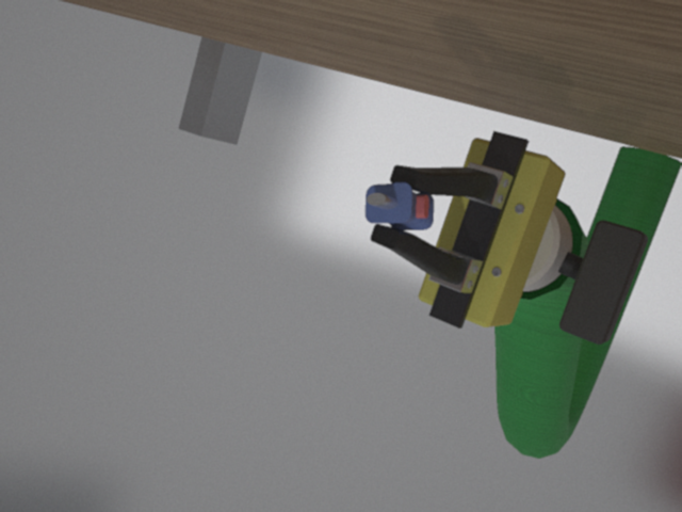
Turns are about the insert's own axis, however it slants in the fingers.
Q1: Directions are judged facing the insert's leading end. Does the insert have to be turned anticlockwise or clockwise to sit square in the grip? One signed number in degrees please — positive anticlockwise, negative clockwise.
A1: -19
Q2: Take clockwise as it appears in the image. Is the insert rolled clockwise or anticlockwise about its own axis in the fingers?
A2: Anticlockwise
